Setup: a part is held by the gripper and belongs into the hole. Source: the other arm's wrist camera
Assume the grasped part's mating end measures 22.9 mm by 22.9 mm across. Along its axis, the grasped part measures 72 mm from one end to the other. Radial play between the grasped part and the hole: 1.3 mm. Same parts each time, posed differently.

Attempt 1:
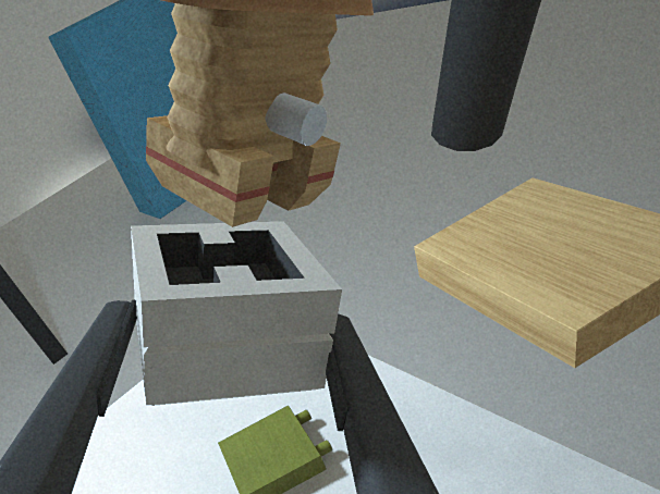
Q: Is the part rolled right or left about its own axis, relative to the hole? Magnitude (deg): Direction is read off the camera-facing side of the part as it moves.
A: Right, 30.4 deg
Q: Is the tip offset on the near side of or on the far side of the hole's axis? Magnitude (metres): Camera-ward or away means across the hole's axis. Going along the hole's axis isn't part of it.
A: Near side, 0.0064 m
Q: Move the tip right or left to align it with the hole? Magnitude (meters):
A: Left, 0.0015 m
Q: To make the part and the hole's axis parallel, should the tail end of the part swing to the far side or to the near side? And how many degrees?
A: Far side, 5.0 deg
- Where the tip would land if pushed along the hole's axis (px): [232, 267]

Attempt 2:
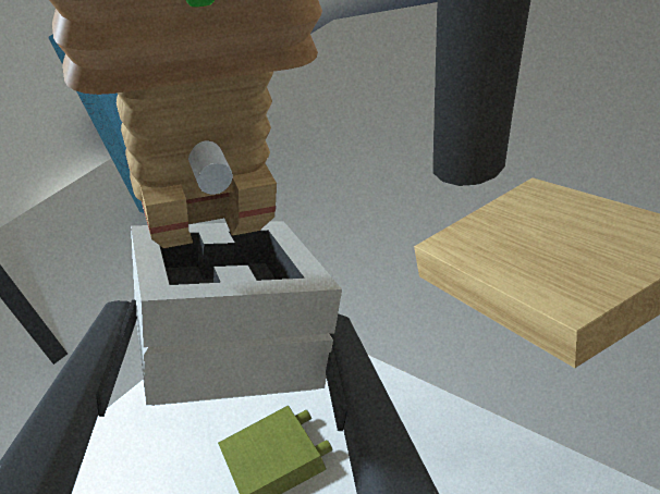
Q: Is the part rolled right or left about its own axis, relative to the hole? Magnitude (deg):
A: Right, 3.2 deg
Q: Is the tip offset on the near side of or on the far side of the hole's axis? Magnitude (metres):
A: Far side, 0.0033 m
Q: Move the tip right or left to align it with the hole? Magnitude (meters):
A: Right, 0.0050 m
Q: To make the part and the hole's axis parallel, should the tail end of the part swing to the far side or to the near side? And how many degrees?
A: Far side, 17.8 deg
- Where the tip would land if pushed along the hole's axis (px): [200, 247]

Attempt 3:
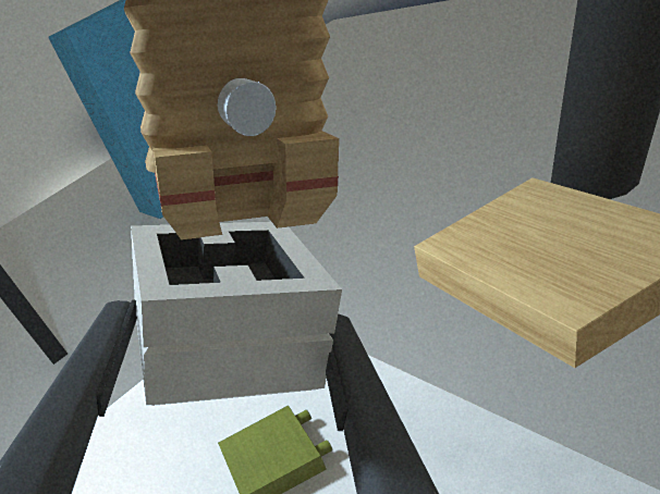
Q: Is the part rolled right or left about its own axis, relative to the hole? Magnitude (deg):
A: Left, 2.5 deg
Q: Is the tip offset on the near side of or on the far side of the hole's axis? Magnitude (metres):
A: Near side, 0.0214 m
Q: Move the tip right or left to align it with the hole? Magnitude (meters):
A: Left, 0.0018 m
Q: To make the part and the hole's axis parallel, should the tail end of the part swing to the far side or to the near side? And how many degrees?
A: Near side, 1.7 deg
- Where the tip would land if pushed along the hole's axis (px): [232, 305]

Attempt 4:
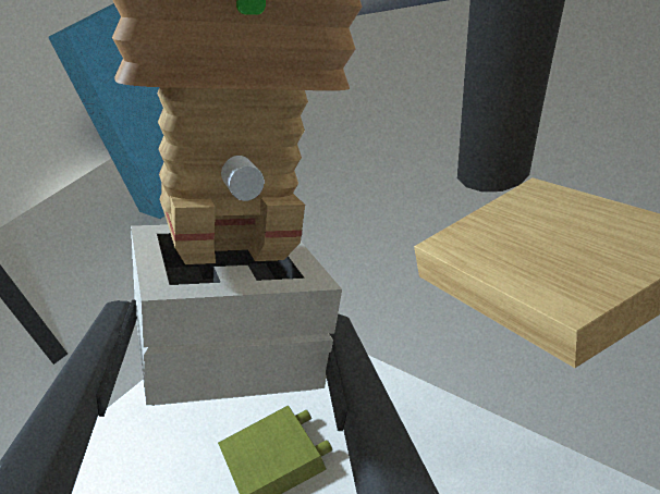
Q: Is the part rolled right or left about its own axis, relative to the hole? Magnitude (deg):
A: 0.0 deg
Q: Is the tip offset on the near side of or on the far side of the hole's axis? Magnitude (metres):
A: 0.0000 m
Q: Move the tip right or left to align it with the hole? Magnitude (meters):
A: 0.0000 m
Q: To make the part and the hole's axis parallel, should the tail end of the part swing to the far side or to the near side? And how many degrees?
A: 0.0 deg
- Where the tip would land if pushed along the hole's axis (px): [224, 254]

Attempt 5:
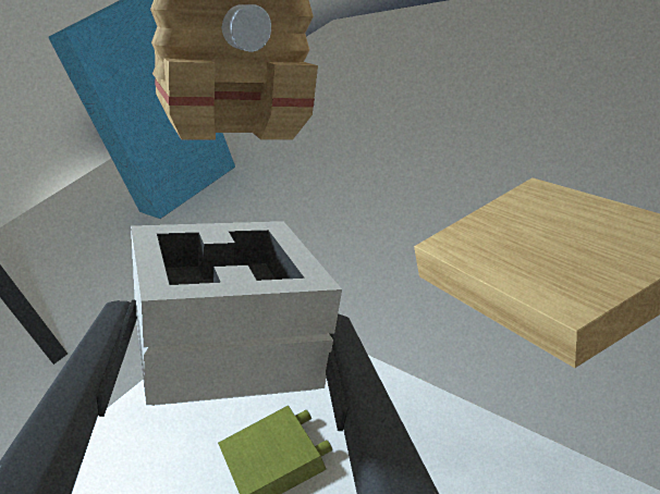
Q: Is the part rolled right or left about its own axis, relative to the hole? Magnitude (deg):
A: 0.0 deg
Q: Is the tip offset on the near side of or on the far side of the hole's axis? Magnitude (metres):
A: Near side, 0.0002 m
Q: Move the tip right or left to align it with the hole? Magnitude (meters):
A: Right, 0.0007 m
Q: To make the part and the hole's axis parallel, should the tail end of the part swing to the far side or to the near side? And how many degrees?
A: Far side, 0.1 deg
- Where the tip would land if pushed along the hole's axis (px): [221, 254]

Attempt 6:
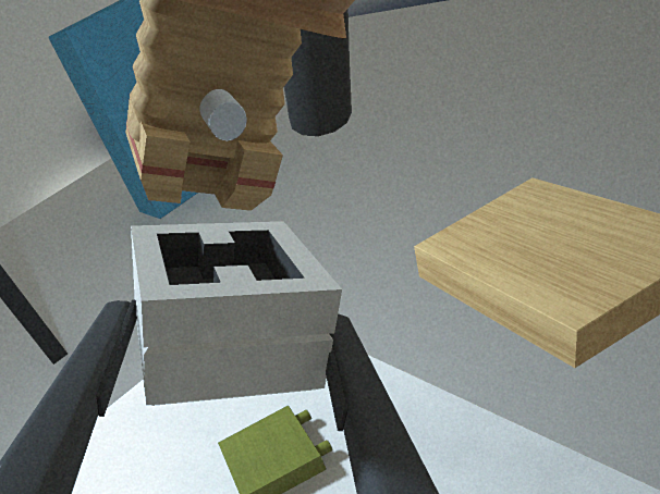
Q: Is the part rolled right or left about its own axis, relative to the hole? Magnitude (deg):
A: Right, 3.8 deg
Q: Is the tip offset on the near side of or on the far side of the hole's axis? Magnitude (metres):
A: 0.0000 m
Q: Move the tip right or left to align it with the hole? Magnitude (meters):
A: Right, 0.0070 m
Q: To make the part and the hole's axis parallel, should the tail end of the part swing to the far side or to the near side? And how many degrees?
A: Far side, 5.2 deg
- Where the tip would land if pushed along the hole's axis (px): [190, 253]

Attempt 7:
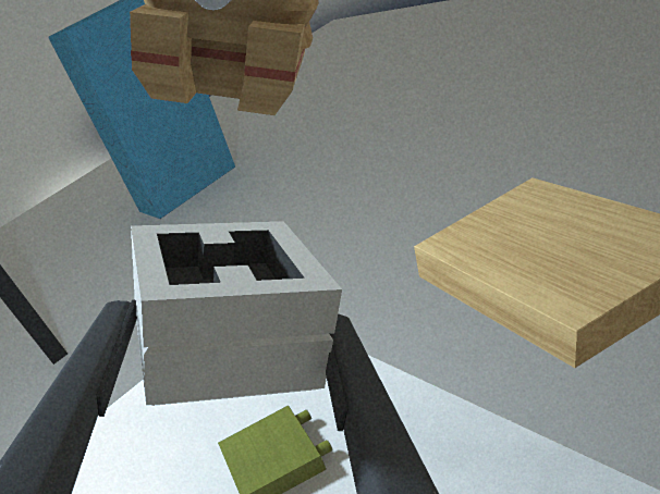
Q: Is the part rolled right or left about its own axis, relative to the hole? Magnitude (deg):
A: Left, 22.0 deg
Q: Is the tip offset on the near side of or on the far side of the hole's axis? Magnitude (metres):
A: Near side, 0.0063 m
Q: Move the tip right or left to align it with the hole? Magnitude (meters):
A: Right, 0.0013 m
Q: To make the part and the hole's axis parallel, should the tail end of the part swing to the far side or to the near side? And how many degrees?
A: Far side, 9.1 deg
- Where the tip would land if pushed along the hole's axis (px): [217, 266]

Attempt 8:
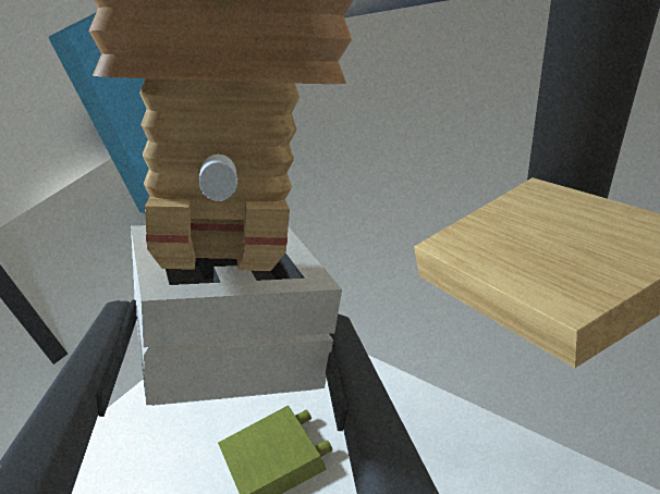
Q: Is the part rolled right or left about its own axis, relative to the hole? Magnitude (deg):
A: Left, 11.1 deg
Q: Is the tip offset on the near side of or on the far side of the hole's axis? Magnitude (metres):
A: Near side, 0.0070 m
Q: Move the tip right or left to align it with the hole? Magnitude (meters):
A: Right, 0.0017 m
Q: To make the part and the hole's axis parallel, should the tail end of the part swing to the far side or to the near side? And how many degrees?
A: Near side, 3.0 deg
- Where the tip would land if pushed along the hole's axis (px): [215, 268]
